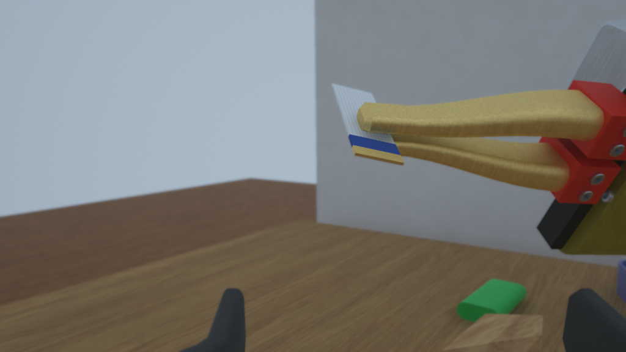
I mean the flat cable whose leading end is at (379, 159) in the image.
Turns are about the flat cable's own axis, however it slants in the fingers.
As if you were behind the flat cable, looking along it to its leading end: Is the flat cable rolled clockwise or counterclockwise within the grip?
Counterclockwise
